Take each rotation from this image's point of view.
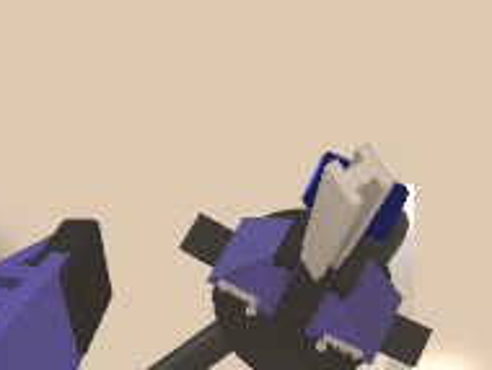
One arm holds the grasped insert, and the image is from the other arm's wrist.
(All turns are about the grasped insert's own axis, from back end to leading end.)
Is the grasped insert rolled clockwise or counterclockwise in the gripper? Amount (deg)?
clockwise, 32°
